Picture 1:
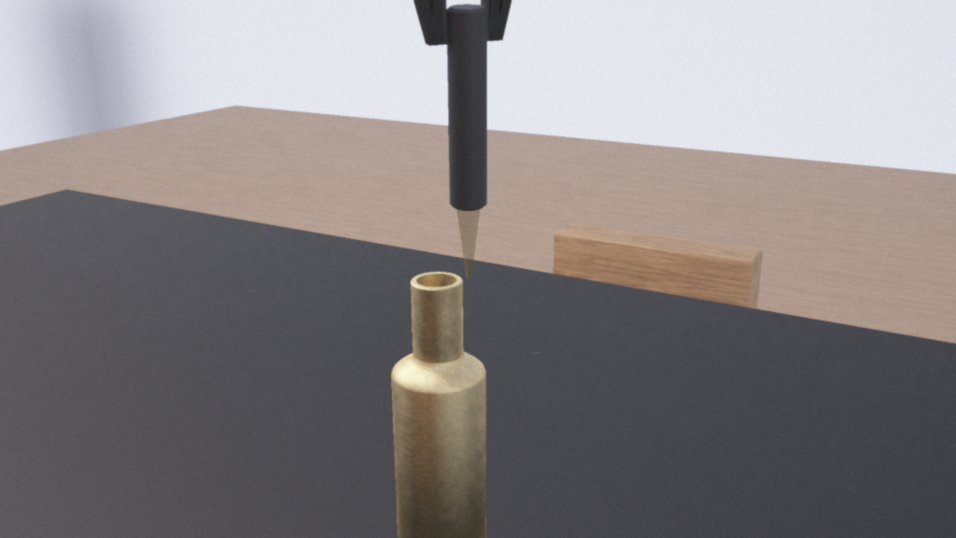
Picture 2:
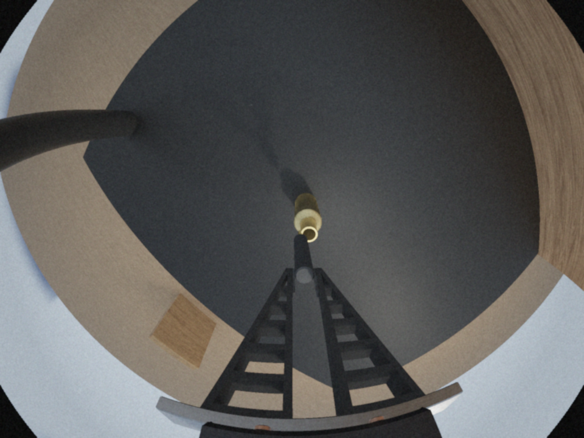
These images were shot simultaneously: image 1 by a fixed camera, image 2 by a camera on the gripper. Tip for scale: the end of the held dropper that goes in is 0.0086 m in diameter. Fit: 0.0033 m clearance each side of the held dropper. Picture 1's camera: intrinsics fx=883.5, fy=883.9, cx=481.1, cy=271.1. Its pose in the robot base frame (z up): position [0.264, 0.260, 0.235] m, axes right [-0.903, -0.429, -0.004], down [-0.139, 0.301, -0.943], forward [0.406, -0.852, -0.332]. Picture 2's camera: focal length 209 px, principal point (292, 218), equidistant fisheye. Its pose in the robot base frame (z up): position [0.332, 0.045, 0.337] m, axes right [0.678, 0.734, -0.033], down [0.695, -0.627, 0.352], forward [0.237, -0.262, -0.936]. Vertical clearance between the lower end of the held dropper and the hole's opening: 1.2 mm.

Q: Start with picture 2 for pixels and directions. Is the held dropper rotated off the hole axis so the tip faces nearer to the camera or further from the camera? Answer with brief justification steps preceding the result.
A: If it were straight, the held dropper would be seen about 24° from end-on
It's seen about 19° from end-on
Its back end leans 24 - 19 = 5° nearer to the camera, so its tip points further from the camera
Answer: further
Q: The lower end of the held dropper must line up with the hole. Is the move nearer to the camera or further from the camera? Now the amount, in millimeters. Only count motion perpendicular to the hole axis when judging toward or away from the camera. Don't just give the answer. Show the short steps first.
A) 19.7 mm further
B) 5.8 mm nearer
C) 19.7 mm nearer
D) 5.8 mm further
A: Picture 2: tip at (299, 230), hole at (309, 234)
Picture 1: tip at (468, 277), hole at (436, 280)
Let g be the gap along the axis, d the offset away from picture 2's camera, and s the offset to the right in picture 2
s ≈ -10.6 mm
In picture 2 it looks -5.3 mm out along the axis: 0.42 g + 0.91 d + 0.05 s = -5.3
In picture 1 it looks 0.7 mm out along the axis: 0.94 g + 0.31 d - 0.13 s = 0.7
Solving: g = 1.2 mm, d = -5.8 mm
Answer: D
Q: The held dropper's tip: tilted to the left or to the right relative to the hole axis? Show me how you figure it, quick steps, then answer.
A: Tip at (299, 230)
50 mm back along its center line: (301, 248)
If it were straight, that would be at (299, 253)
The difference has a component of 2.3 px to the right
At about 1.12 px/mm, that's 2.3 / 1.12 = 2.1 mm
Its back end leans asin(2.1 / 50) = 2° that way, so its tip points to the left
Answer: left
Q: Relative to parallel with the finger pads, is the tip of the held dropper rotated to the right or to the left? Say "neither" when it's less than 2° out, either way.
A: neither
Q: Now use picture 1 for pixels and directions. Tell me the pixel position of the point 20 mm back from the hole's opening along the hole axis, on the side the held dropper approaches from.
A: (435, 228)
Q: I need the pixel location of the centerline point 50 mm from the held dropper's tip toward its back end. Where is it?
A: (467, 147)
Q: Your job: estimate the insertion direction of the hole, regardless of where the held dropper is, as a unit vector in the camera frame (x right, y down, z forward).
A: [0.00, 0.94, 0.33]
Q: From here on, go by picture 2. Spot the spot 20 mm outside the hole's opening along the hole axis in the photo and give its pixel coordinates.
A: (310, 242)
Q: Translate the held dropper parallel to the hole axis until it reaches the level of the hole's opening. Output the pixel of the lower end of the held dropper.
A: (299, 230)
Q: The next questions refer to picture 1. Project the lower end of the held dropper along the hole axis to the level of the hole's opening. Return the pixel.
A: (469, 280)
